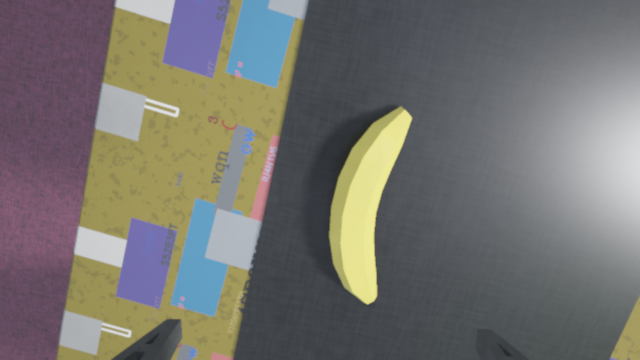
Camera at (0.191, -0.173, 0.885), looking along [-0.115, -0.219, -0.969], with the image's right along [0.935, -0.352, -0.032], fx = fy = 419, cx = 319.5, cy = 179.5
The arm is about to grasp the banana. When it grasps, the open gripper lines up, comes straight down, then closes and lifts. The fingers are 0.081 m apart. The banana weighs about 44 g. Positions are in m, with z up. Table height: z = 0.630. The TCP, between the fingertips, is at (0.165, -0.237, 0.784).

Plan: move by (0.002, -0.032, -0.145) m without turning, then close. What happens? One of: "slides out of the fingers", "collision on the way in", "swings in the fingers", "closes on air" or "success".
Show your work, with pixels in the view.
Open fingertips: (287, 234) and (416, 238)
Their height above the table: 0.009 m
Way in: clear.
The fingers overlap it by 0.015 m from their tips.
Width at the pads: 0.027 m
Once gripped, the pads press on it head-on.
Weight: about 44 g
Center of mass: (361, 210), 0.018 m horizontally from the middle of where it's gripped
The pads can hold that.
Answer: success
